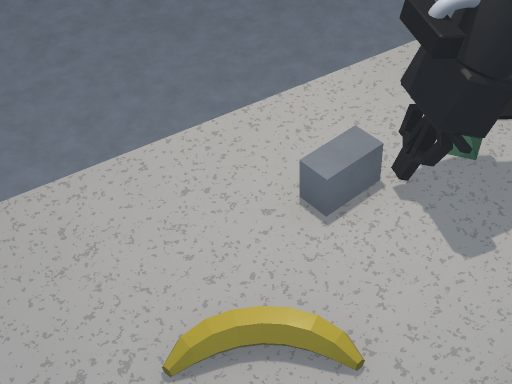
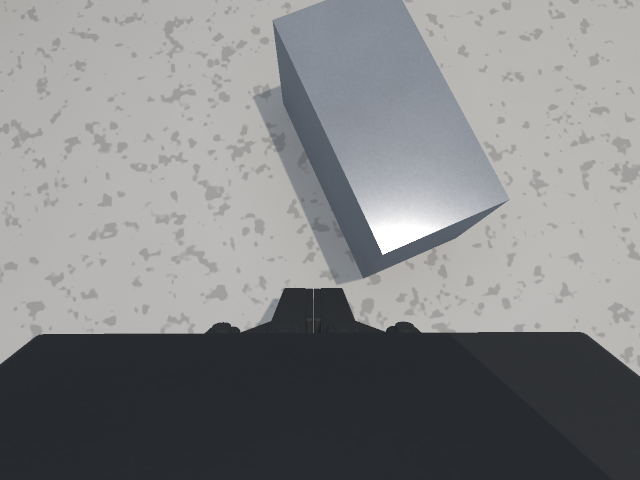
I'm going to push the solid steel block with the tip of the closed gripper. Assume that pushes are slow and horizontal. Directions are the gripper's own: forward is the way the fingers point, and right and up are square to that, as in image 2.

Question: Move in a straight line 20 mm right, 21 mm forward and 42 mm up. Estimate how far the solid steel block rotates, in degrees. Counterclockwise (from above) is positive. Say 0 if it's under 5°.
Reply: 27
